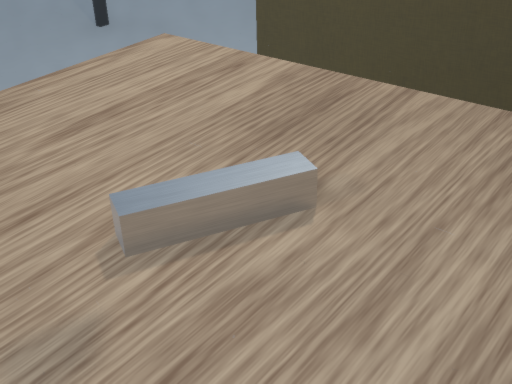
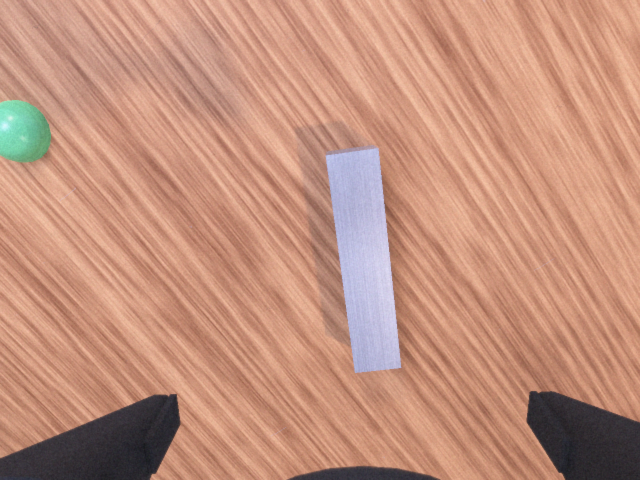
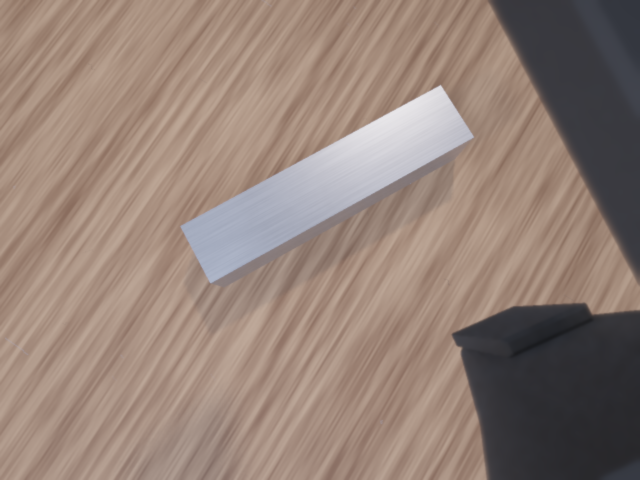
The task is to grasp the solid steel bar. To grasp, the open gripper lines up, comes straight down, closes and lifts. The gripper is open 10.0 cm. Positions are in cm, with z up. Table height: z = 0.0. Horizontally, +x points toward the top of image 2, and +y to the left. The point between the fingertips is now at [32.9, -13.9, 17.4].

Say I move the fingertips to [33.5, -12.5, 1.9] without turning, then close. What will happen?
It swings in the fingers, since they grip too far from its center of mass.

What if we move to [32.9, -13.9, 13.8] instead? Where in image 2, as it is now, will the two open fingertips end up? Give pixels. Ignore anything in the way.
[211, 347] and [485, 343]

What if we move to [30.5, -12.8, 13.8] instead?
[189, 403] and [451, 402]
